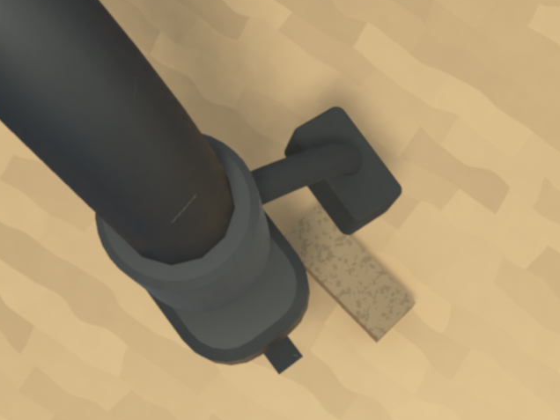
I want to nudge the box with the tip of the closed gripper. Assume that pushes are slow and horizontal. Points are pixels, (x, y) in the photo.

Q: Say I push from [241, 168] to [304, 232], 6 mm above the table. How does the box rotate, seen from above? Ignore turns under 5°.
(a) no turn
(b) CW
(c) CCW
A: a
